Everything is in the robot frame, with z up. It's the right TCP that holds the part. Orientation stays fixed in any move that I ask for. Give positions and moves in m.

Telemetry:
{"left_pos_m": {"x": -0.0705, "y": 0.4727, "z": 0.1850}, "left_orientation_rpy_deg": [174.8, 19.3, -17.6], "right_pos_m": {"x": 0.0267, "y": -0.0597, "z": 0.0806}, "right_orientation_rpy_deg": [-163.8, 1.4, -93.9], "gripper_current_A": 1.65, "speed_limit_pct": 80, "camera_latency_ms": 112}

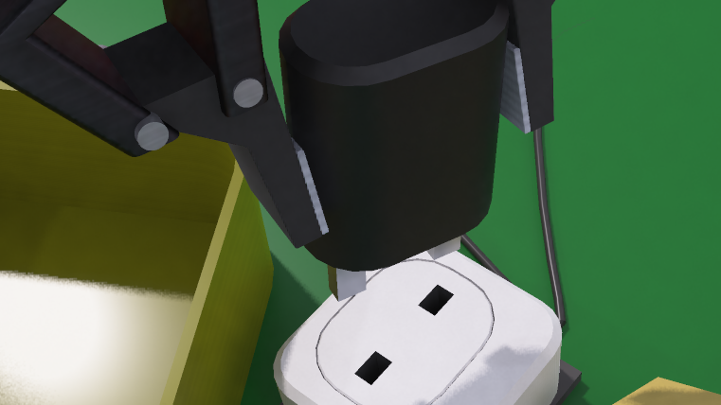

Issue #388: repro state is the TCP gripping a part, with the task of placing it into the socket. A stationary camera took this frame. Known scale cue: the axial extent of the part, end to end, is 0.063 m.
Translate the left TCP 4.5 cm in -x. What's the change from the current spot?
{"x": -0.0450, "y": 0.0000, "z": 0.0000}
